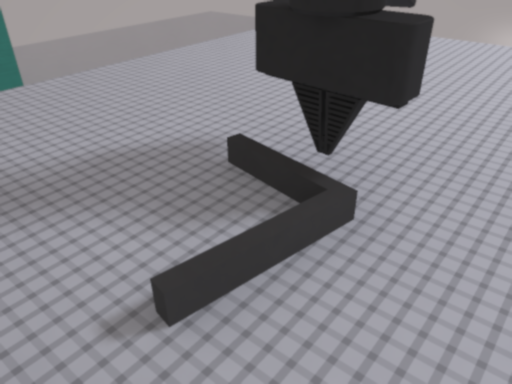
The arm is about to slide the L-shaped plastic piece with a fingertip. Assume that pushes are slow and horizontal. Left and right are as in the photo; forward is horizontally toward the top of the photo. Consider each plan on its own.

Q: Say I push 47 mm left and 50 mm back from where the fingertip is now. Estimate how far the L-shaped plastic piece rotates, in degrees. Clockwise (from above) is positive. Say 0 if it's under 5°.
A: -9

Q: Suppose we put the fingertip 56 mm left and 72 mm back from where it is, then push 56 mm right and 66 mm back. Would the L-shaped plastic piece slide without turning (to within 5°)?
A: Yes

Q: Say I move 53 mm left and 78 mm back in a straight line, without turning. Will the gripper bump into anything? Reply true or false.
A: true

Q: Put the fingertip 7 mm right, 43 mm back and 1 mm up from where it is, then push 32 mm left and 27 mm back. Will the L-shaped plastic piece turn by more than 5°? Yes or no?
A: No

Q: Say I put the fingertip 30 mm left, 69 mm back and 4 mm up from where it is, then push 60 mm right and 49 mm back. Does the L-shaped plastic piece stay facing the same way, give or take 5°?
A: No

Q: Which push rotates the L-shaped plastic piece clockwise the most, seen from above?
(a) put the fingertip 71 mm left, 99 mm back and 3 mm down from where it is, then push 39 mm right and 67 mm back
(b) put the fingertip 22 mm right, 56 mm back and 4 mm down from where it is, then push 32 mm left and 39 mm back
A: (b)
